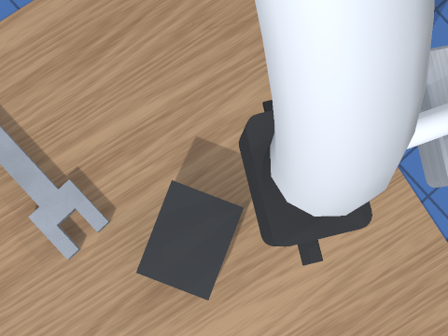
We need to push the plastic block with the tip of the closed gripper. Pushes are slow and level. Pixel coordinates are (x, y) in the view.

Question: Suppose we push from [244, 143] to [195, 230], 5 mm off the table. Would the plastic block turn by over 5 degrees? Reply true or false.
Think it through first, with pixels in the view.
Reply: In the view, it goes mostly down.
The center of mass is at [190, 240].
The push's line passes through the center of mass.
Pushing down, through the center of mass, slides it with almost no turn.
Answer: false
